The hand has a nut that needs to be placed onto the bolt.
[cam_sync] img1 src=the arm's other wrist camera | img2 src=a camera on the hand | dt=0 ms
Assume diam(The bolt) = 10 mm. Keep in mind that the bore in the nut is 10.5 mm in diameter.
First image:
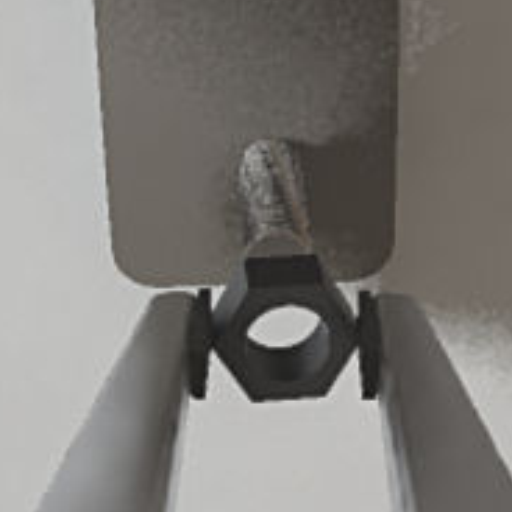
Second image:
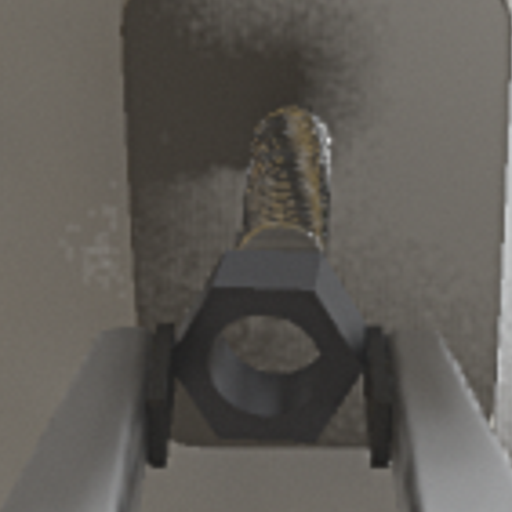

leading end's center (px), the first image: (280, 311)
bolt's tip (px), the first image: (276, 263)
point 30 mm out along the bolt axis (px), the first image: (285, 377)
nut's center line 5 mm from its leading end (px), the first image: (284, 330)
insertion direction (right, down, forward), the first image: [-0.06, -0.42, 0.90]
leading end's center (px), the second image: (275, 325)
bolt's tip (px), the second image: (280, 265)
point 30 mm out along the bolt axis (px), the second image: (267, 408)
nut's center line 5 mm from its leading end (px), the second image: (269, 348)
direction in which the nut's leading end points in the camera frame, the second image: [0.10, -0.41, 0.91]
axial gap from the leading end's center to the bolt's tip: 13.8 mm
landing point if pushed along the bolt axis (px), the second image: (281, 265)
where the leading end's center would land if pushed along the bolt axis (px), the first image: (276, 263)
